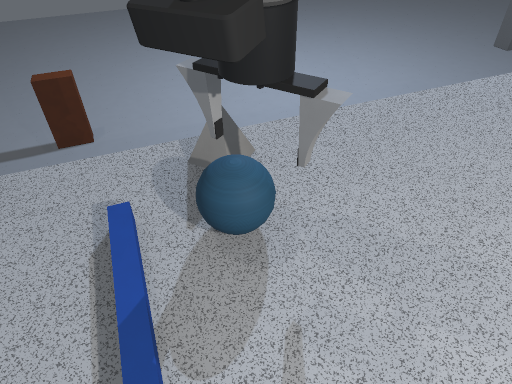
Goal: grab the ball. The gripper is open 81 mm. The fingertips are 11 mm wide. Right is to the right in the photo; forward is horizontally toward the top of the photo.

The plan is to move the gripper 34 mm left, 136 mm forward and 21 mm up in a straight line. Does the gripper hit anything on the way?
No.
